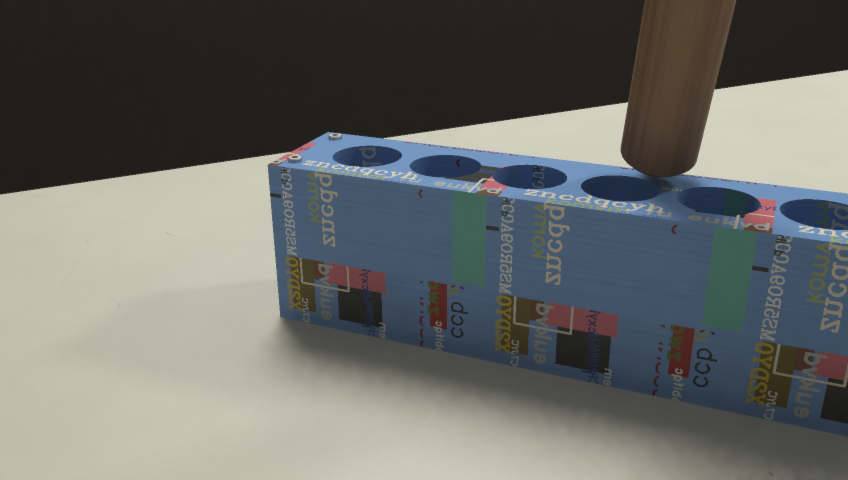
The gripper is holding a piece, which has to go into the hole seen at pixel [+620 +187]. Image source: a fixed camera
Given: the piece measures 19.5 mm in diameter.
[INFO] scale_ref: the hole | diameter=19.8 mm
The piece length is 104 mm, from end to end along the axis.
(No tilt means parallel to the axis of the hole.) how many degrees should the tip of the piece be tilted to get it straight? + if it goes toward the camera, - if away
+20.0°
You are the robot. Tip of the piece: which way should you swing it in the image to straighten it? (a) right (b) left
a
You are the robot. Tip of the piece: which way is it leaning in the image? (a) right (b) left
b
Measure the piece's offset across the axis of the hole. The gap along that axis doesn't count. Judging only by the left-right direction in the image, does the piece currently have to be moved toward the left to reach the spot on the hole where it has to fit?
Yes
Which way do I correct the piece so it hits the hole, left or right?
left
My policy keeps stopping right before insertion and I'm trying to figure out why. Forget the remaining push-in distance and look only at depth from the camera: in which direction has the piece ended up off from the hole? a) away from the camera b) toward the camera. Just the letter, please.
a
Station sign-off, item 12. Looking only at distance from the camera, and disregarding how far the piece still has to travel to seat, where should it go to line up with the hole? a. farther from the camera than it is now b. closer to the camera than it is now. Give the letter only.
b
